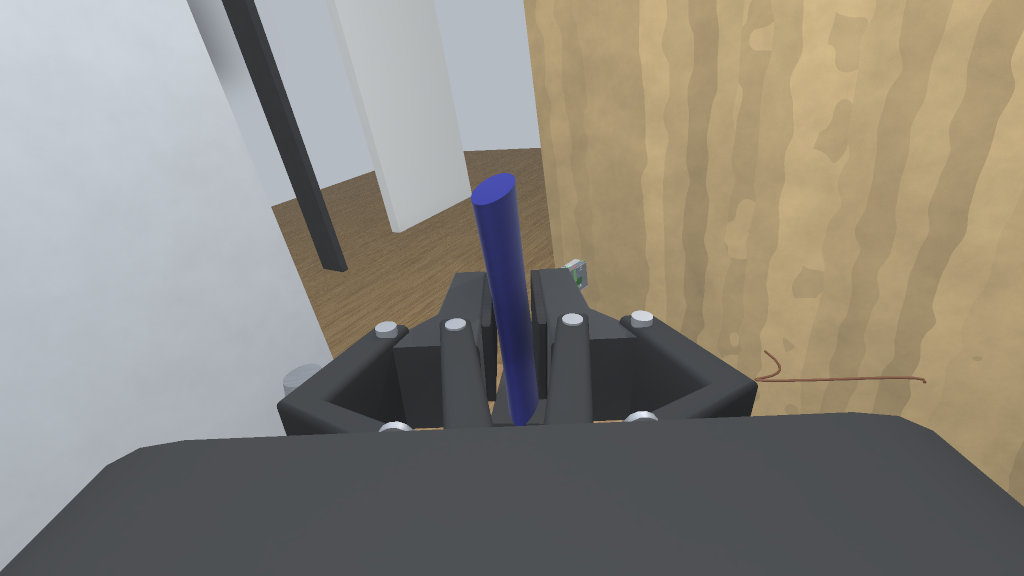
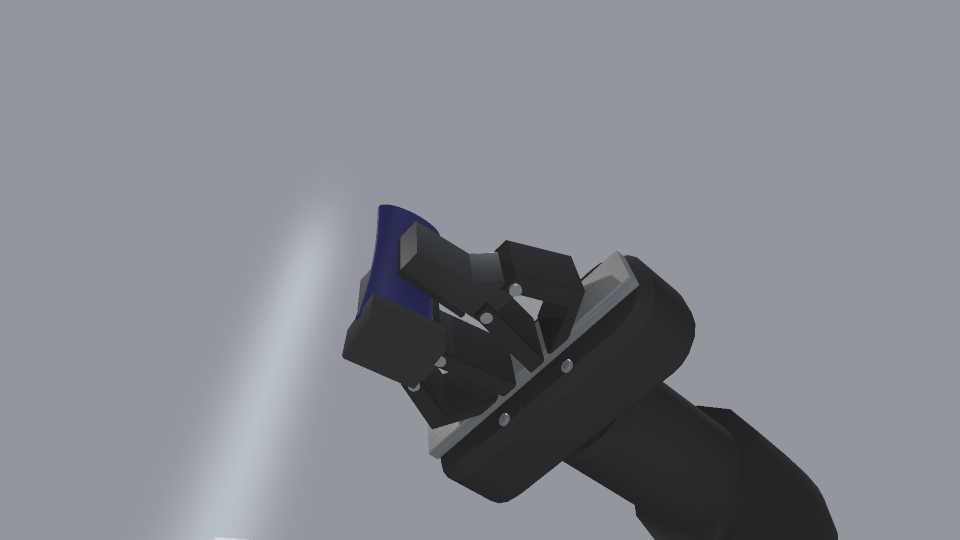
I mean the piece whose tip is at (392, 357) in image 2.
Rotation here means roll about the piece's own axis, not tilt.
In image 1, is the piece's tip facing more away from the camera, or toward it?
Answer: away
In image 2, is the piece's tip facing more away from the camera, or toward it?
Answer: toward
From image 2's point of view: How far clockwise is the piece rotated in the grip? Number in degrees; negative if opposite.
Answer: -9
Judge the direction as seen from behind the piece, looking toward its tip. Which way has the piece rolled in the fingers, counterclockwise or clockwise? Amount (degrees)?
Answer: clockwise, 9°
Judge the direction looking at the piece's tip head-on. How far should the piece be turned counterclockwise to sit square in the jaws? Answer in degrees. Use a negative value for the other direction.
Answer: -9
